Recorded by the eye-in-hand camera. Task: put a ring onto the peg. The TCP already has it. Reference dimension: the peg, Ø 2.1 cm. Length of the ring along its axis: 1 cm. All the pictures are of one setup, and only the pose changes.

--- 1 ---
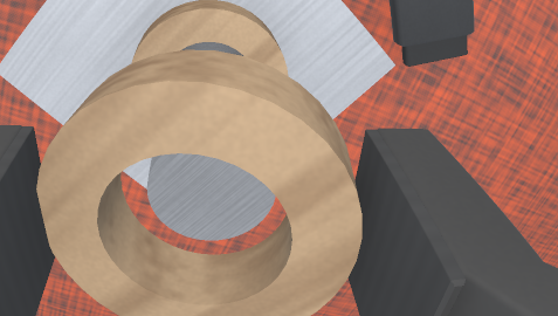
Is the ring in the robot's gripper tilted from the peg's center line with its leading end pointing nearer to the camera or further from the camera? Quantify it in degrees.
Further, 1°

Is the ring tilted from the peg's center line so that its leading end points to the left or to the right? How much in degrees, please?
Right, 9°

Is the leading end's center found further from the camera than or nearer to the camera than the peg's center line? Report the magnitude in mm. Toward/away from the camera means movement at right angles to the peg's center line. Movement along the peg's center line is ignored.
Nearer, 8.1 mm
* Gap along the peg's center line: 10.8 mm

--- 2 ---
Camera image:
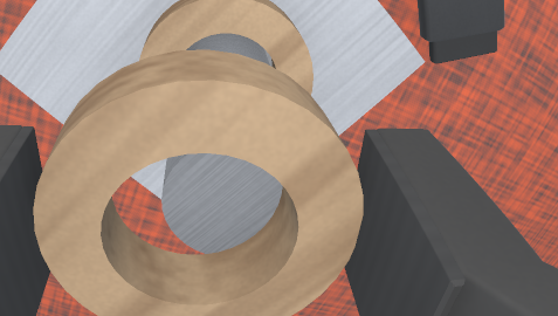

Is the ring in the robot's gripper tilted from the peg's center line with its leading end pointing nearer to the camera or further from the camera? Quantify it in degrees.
Further, 1°

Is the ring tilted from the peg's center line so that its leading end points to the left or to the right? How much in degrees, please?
Left, 3°

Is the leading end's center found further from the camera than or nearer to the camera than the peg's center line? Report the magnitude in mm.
Nearer, 3.3 mm
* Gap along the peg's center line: 1.1 mm

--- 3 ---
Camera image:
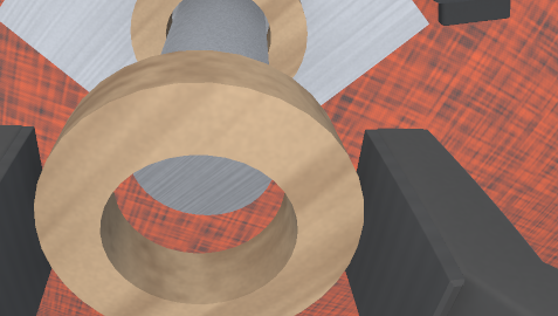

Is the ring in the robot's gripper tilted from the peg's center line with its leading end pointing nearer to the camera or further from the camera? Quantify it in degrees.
Further, 8°

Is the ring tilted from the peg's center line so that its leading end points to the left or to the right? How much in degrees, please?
Left, 4°

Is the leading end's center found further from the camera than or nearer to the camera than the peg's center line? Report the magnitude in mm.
0.0 mm
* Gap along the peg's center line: 5.6 mm

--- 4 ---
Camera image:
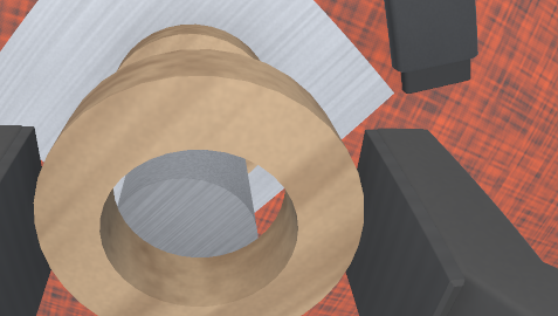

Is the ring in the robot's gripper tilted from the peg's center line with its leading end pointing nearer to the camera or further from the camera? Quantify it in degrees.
0°

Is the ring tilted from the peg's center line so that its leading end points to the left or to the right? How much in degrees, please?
0°

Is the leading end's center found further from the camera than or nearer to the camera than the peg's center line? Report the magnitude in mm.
Nearer, 8.6 mm
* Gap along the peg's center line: 0.1 mm

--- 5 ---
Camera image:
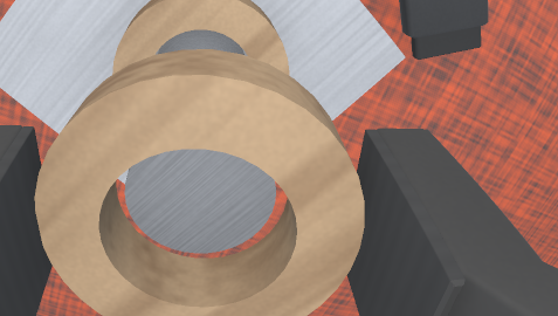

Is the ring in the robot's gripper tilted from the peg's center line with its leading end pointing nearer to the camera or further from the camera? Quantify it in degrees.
Further, 3°

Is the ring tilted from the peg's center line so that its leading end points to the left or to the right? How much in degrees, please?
Right, 3°

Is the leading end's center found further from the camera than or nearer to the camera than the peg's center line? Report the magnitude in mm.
Nearer, 2.2 mm
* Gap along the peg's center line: 1.7 mm
